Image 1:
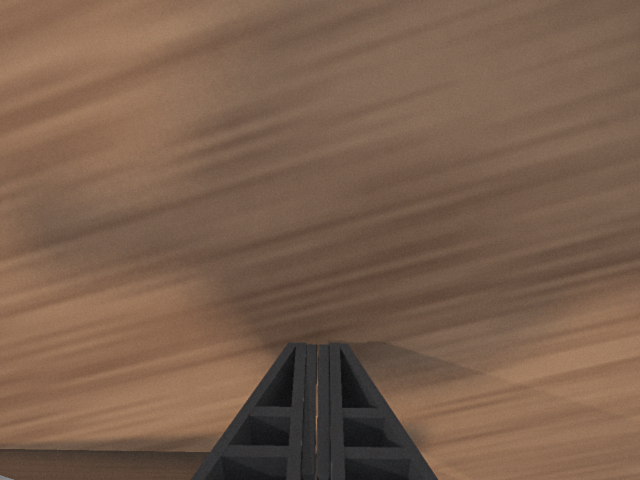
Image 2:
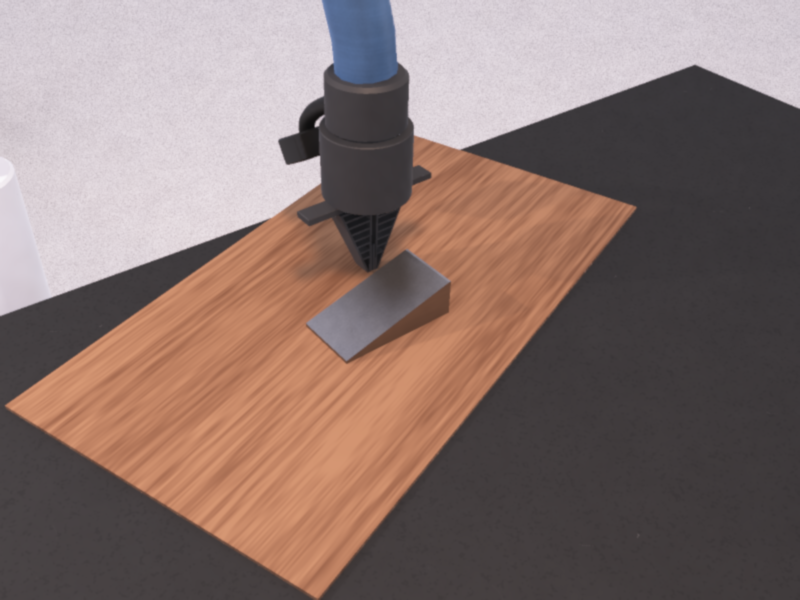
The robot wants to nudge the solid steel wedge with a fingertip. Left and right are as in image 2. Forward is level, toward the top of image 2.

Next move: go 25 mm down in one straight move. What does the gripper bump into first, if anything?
The table
